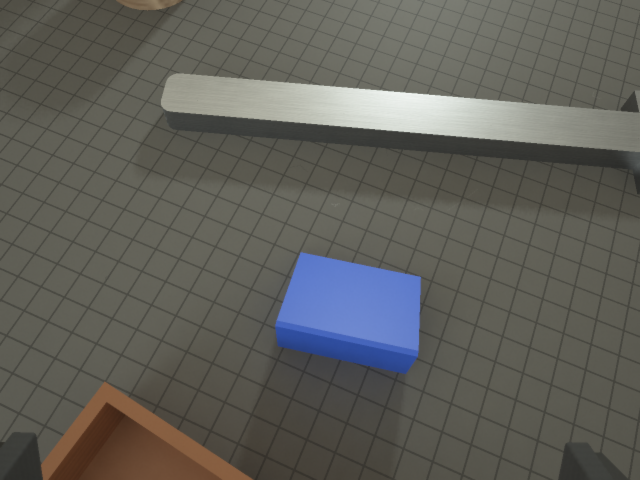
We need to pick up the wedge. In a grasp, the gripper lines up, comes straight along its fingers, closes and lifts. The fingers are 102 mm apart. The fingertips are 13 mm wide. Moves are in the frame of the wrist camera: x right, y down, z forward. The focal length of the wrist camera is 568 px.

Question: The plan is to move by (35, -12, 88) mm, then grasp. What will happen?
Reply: It's held firmly, and lifts cleanly.
